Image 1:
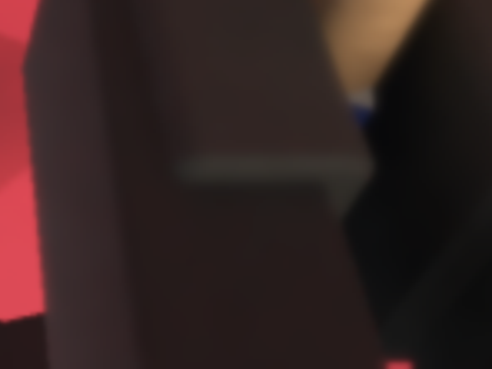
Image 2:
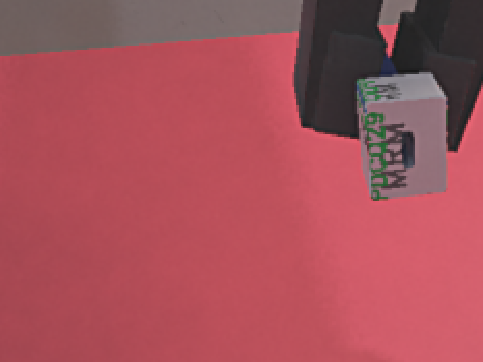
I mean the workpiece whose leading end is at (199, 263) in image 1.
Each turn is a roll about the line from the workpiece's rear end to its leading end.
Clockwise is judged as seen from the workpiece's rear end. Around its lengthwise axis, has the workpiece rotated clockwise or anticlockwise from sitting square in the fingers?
Clockwise
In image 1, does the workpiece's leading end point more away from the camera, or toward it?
Away
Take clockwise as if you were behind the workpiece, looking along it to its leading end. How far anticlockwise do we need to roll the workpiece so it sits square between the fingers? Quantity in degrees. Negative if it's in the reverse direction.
16
